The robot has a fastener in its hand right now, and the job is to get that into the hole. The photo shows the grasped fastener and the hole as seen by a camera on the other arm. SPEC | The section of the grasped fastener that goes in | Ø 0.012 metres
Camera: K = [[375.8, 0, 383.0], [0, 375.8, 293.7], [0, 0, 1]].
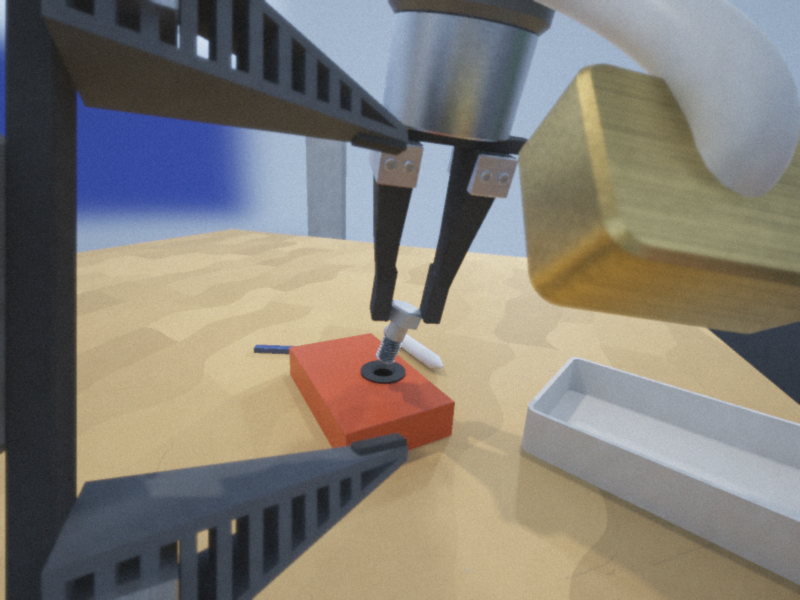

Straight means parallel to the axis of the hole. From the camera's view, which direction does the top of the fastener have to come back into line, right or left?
Left

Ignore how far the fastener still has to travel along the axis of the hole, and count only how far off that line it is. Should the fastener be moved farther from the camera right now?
Yes
